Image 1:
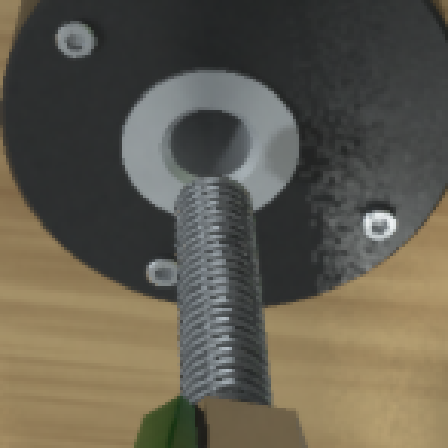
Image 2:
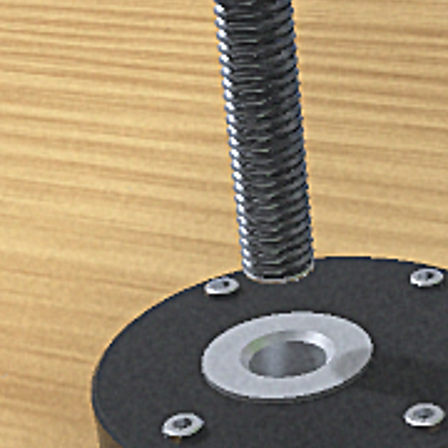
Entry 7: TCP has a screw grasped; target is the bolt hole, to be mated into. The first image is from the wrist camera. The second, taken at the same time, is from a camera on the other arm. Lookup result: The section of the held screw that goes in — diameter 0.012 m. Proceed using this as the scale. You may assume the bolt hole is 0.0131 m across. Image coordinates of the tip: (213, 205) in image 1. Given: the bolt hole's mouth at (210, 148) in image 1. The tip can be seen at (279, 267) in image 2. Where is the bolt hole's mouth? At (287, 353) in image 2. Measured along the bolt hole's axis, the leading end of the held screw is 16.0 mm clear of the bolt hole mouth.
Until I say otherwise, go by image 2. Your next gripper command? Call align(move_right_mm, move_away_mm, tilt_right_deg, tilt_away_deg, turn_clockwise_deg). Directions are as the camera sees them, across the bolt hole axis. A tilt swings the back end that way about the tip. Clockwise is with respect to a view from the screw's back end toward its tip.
align(-0.2, 0.0, -1, 2, 0)
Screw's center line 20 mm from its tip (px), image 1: (219, 292)
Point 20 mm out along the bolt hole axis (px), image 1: (212, 221)
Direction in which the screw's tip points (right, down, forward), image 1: [0.00, -0.69, 0.73]
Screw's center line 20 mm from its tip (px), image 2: (267, 154)
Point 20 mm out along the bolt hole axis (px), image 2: (275, 245)
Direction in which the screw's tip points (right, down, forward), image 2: [0.03, 0.86, 0.50]
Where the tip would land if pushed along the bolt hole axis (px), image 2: (288, 352)
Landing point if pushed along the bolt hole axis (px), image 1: (211, 148)
